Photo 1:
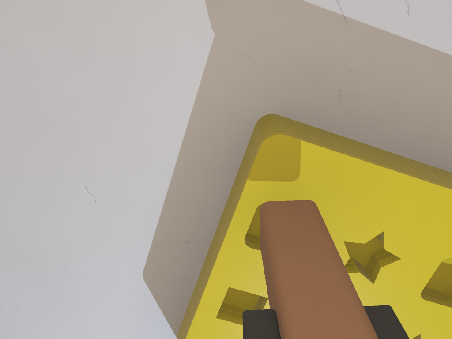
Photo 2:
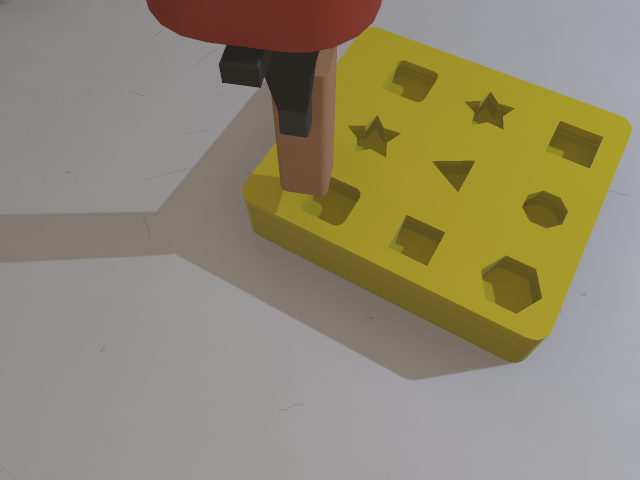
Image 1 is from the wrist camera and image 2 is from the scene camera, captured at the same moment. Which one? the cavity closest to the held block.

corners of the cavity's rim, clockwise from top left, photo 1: (260, 199), (312, 215), (291, 259), (241, 245)
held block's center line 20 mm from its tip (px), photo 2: (306, 145)
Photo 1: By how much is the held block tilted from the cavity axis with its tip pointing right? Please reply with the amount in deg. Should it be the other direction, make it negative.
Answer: -1
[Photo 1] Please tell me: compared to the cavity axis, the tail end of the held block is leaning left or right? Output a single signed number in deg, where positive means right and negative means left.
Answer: 1
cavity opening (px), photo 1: (276, 230)
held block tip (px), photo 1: (287, 225)
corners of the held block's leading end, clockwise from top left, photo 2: (289, 153), (334, 159), (326, 197), (279, 190)
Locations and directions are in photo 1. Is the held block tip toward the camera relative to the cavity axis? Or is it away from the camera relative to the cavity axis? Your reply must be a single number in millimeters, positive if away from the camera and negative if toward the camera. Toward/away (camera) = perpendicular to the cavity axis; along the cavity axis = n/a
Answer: -9.9
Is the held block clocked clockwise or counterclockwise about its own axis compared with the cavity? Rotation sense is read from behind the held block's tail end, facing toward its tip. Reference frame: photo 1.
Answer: counterclockwise
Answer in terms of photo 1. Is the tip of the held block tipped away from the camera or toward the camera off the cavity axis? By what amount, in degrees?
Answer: toward, 2 deg
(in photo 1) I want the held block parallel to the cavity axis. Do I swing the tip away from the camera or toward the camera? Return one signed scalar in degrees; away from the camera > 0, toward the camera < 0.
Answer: 2
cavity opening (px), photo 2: (330, 199)
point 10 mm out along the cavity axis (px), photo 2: (330, 187)
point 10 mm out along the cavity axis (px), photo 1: (278, 244)
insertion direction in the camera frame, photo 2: [0.03, 0.48, 0.88]
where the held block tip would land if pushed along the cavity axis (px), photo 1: (283, 207)
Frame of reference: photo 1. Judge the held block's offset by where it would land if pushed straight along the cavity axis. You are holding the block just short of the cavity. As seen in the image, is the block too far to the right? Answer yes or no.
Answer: Yes
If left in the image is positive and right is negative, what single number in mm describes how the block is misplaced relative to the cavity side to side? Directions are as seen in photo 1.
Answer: -4.8 mm
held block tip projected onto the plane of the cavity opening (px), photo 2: (308, 191)
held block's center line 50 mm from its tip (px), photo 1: (318, 331)
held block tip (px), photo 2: (307, 174)
